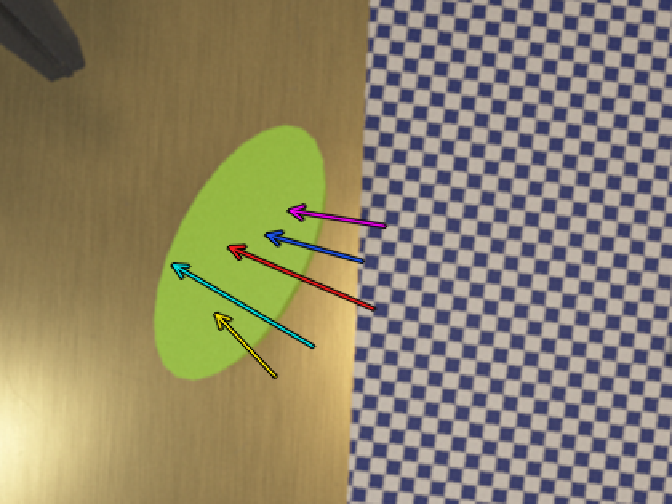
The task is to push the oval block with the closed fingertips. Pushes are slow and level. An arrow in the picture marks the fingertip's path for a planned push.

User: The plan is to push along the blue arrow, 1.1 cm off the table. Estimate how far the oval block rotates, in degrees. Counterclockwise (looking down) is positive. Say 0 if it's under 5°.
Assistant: 23
